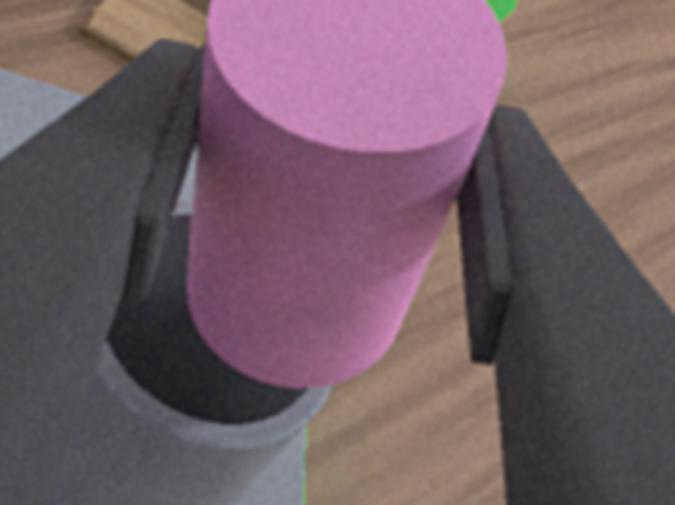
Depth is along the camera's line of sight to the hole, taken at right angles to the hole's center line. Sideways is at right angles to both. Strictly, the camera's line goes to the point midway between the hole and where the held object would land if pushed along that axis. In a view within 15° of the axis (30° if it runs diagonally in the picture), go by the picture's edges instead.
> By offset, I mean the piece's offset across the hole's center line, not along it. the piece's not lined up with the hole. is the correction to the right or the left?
to the left

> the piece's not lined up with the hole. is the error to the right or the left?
to the right

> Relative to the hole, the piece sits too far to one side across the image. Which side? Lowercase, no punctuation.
right

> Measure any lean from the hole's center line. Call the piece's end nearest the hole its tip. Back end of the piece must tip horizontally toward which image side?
Right

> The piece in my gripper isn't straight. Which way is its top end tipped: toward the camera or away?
Toward the camera.

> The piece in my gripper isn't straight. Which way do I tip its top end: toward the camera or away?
Away from the camera.

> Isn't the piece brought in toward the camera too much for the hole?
No
